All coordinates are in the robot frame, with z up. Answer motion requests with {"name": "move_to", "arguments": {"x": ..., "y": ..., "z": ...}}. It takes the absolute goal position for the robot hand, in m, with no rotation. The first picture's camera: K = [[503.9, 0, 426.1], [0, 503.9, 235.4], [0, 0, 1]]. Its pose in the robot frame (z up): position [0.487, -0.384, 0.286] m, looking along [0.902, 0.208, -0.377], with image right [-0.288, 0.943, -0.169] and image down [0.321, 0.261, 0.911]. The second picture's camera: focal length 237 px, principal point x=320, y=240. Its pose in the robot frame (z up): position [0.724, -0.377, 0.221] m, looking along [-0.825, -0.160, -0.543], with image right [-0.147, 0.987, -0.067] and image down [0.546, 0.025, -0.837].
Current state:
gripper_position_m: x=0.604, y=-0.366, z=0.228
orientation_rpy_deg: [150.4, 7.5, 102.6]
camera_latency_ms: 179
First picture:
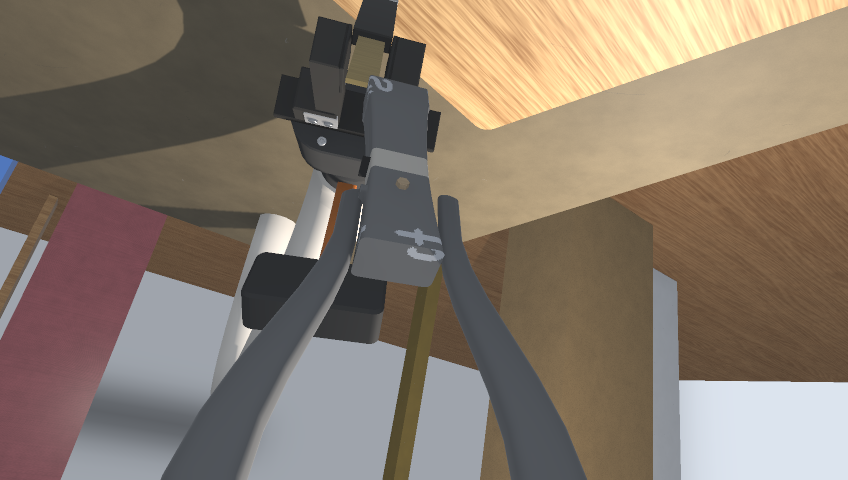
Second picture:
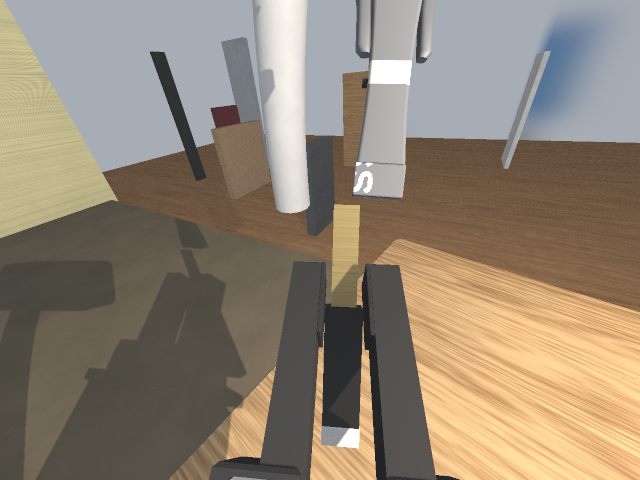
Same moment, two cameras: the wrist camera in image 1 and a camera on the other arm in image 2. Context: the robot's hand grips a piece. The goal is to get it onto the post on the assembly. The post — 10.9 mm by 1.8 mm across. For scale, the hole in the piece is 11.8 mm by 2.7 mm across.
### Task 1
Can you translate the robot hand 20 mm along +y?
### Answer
{"name": "move_to", "arguments": {"x": 0.604, "y": -0.346, "z": 0.228}}
